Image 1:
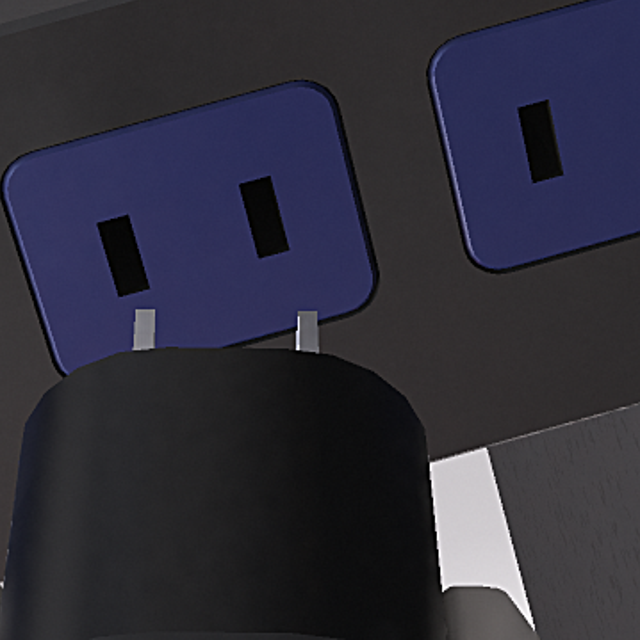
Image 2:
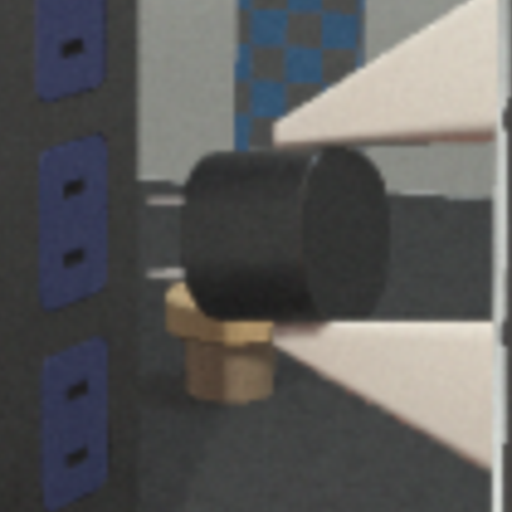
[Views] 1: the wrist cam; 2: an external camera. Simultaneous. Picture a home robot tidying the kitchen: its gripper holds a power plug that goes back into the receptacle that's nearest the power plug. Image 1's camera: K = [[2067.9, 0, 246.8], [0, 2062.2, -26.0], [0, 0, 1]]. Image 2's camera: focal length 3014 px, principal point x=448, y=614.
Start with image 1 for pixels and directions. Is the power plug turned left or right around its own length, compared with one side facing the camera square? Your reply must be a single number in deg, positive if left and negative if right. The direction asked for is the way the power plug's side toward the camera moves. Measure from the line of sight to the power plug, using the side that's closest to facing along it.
0
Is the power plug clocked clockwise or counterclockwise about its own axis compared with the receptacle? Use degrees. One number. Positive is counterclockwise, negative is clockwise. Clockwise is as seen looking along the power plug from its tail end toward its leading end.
-13
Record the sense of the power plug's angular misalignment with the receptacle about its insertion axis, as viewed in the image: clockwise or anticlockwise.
clockwise
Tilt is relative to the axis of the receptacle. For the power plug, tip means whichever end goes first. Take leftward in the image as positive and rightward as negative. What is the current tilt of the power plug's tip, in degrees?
-10°
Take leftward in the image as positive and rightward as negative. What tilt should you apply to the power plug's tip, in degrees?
10°
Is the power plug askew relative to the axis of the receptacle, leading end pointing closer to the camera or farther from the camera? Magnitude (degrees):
9° closer
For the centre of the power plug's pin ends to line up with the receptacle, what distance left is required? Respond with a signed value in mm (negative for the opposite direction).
0.7
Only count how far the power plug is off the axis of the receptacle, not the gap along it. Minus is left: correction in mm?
-0.7 mm
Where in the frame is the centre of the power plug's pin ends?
x=226, y=337
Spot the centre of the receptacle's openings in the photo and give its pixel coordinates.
x=194, y=236
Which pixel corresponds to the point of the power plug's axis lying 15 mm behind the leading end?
x=224, y=475
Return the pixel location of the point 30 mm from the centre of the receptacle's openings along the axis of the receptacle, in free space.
x=239, y=428
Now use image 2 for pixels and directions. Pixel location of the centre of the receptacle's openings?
x=74, y=223
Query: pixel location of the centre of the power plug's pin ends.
x=158, y=238
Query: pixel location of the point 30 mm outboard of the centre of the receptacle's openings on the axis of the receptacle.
x=221, y=244
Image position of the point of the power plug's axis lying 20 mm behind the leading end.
x=247, y=236
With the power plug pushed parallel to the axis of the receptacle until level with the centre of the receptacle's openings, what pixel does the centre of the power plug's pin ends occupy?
x=74, y=226
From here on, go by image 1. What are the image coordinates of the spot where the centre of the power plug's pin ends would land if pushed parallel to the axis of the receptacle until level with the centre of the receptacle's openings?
x=201, y=234
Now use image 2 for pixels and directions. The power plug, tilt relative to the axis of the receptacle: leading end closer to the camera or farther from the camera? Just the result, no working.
farther
